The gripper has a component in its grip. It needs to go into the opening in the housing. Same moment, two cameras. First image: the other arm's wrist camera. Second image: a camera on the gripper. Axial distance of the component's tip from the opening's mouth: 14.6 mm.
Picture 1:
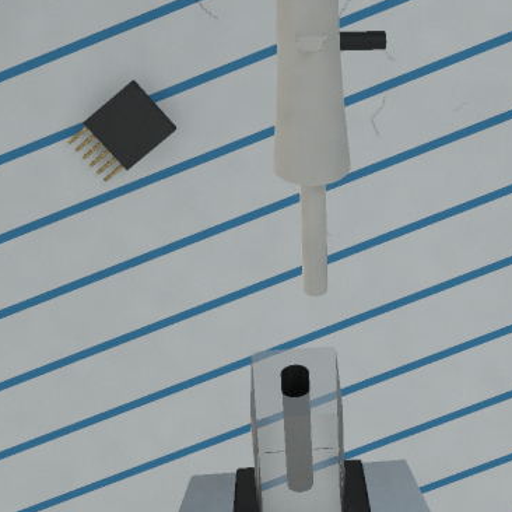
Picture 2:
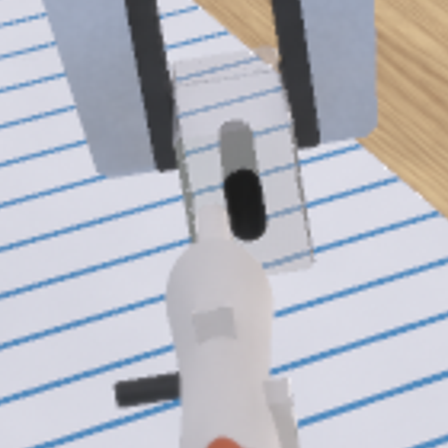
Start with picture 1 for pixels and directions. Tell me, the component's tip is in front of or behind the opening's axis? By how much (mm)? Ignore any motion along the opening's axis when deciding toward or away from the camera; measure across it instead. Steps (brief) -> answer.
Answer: Picture 1: tip at (315, 283), opening at (295, 380)
Picture 2: tip at (215, 237), opening at (245, 205)
Let g be the gap along the axis, d the offset away from picture 1's camera, and s the offset to the right in picture 1
s ≈ 2.7 mm
In picture 1 it looks 10.2 mm out along the axis: 0.83 g + 0.56 d - 0.01 s = 10.2
In picture 2 it looks 2.2 mm out along the axis: 0.35 g + 0.94 d + 0.01 s = 2.2
Solving: g = 14.4 mm, d = -3.0 mm
Answer: In front, 3.0 mm
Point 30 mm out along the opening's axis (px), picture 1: (283, 140)
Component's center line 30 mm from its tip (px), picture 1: (307, 8)
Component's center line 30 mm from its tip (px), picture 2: (226, 397)
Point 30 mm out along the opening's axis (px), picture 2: (264, 346)
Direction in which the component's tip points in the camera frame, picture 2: [-0.10, -0.28, 0.96]
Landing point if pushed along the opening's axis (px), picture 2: (209, 175)
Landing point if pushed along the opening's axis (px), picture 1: (319, 394)
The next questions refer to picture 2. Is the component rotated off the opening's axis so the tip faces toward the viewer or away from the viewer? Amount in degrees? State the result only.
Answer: 0 degrees
